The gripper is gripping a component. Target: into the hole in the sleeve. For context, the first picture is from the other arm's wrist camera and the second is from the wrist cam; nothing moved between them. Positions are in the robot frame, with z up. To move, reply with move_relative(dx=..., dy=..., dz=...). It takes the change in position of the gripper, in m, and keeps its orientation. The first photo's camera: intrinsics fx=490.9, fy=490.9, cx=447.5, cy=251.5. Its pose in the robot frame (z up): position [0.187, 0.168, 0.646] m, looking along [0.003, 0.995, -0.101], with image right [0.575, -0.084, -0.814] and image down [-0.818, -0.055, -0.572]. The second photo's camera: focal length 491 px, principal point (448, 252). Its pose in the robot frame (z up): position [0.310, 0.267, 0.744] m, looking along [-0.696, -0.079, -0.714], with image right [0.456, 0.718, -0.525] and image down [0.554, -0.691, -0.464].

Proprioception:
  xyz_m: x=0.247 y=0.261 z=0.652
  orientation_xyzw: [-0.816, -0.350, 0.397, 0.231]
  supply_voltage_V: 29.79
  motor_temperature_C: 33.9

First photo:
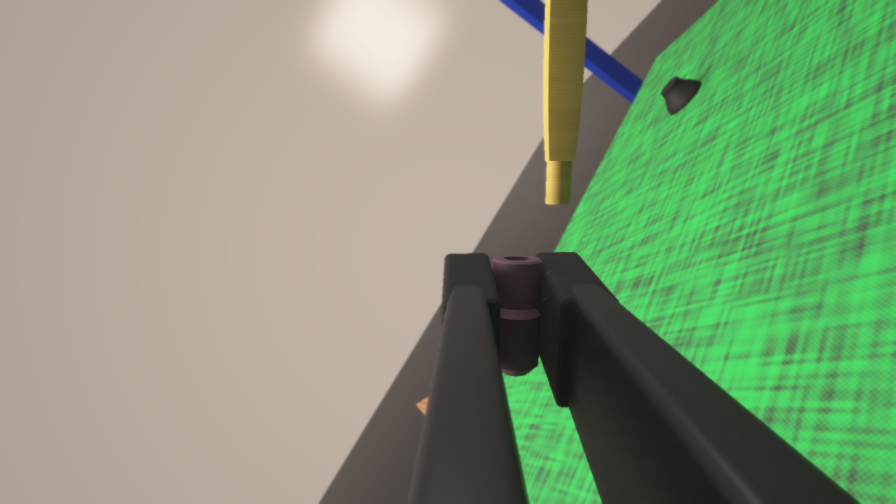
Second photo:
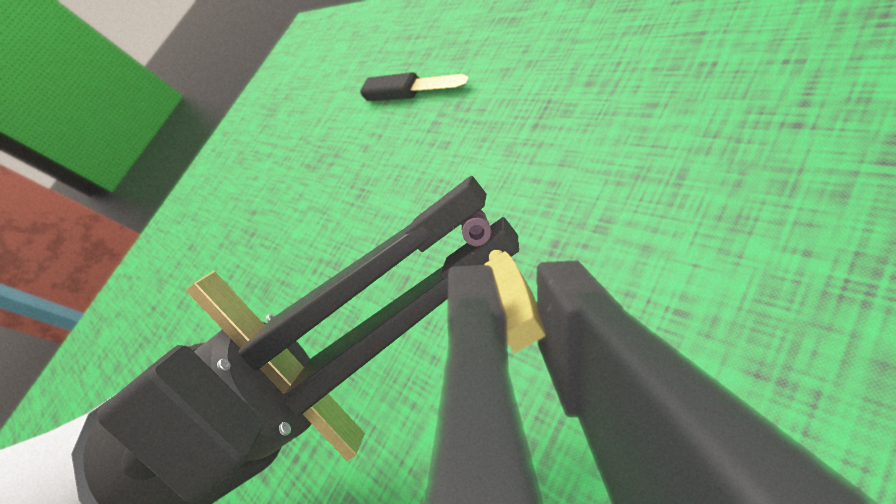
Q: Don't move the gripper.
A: move_relative(dx=0.000, dy=0.000, dz=0.000)
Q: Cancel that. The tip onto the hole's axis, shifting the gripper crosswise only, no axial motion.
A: move_relative(dx=-0.005, dy=0.000, dz=0.007)
